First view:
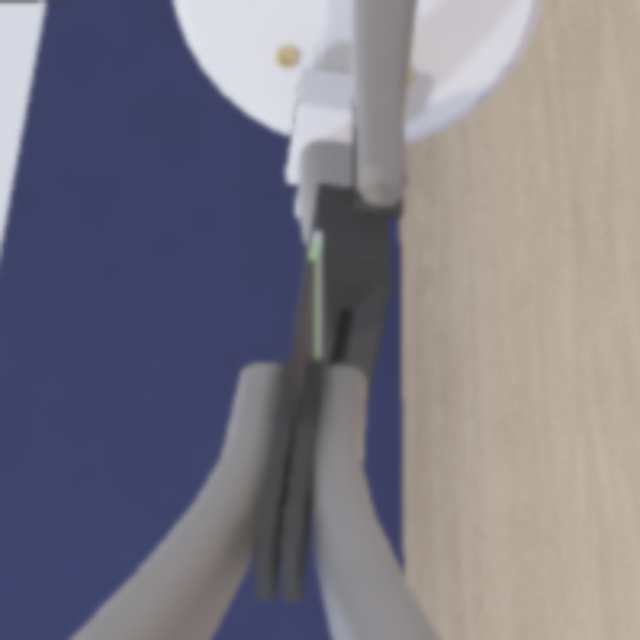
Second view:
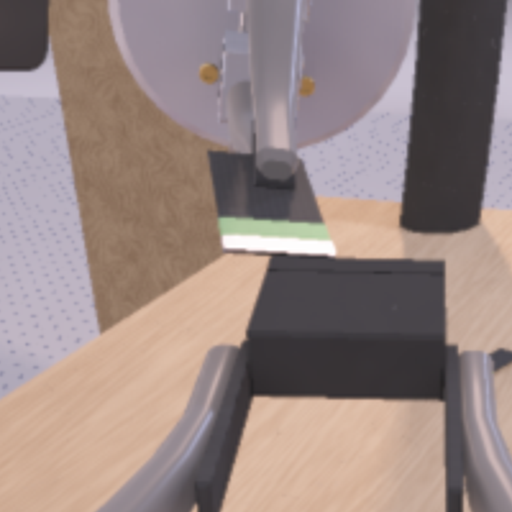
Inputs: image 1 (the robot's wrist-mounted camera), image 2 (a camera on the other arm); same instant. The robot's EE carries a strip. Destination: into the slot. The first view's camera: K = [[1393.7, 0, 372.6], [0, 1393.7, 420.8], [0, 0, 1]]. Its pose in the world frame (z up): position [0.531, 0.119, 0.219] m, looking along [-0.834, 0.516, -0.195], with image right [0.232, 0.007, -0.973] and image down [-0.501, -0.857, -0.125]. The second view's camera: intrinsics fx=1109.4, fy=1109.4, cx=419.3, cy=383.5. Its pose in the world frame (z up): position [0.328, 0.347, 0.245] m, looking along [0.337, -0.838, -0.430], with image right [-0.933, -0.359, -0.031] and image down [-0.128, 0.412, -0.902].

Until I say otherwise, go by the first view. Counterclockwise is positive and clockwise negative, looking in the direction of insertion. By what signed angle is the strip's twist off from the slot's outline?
+8.7°
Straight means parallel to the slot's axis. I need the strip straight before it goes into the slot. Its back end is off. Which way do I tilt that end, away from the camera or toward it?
Away from the camera.
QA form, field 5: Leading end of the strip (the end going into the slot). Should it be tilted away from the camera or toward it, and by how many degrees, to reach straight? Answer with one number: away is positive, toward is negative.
-13.8°
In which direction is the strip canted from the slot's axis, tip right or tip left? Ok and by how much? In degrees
Right, 2.5°
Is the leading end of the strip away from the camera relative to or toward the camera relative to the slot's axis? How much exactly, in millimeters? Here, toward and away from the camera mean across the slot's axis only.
Toward, 11.5 mm
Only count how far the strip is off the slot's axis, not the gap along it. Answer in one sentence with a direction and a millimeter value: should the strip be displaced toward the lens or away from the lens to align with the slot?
It should be displaced 11.5 mm away from the lens.
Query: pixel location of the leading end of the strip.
x=318, y=296
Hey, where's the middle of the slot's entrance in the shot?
x=337, y=366
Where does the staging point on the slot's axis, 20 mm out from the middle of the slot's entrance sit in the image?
x=335, y=471
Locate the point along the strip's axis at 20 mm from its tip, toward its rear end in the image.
x=306, y=360
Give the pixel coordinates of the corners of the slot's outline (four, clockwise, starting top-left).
x=340, y=309, x=355, y=311, x=334, y=419, x=320, y=417
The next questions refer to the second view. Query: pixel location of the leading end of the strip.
x=280, y=254
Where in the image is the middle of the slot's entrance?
x=358, y=287
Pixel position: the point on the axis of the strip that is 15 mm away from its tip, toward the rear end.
x=269, y=209
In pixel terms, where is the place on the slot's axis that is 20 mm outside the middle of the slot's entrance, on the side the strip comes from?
x=365, y=234
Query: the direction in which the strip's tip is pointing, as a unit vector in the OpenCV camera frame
[0.22, 0.54, -0.81]
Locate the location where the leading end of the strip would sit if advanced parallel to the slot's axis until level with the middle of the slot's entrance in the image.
x=278, y=259
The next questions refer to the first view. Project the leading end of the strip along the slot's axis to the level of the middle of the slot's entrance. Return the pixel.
x=318, y=287
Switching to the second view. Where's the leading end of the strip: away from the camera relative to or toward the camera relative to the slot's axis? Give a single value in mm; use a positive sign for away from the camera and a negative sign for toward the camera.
-1.4
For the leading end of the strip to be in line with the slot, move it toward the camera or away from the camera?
Away
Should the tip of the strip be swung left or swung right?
It should be swung left.
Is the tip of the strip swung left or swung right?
It's swung right.
